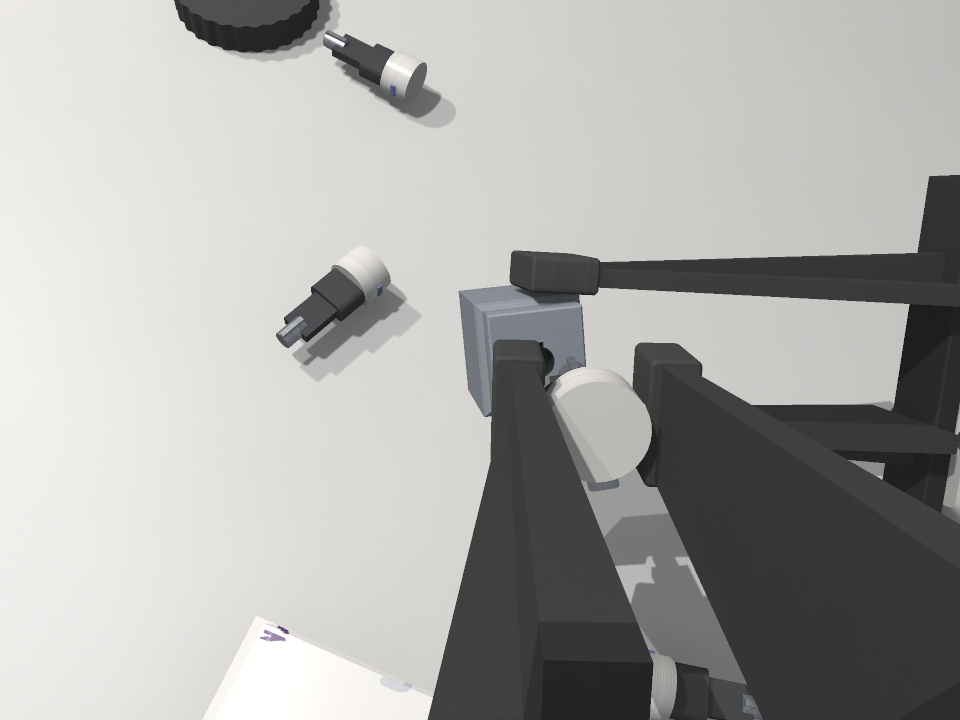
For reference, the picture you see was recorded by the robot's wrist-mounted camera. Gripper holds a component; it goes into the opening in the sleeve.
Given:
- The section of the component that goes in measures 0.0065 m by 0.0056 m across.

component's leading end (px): (572, 375)
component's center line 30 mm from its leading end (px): (591, 418)
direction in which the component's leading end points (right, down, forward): [0.01, -0.20, 0.98]
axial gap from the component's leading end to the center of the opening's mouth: 12.3 mm
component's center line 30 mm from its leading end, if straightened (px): (622, 415)
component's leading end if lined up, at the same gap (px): (553, 374)
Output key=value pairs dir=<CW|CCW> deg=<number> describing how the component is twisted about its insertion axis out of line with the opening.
dir=CCW deg=4
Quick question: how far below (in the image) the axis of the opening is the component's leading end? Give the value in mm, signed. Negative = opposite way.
0.2
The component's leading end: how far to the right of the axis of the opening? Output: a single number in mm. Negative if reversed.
3.8
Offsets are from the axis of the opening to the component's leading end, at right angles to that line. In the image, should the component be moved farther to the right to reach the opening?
No
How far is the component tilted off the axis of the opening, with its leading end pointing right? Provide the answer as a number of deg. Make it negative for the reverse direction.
9
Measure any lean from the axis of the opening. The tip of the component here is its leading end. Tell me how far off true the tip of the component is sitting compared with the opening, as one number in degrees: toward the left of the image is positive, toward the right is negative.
-9°
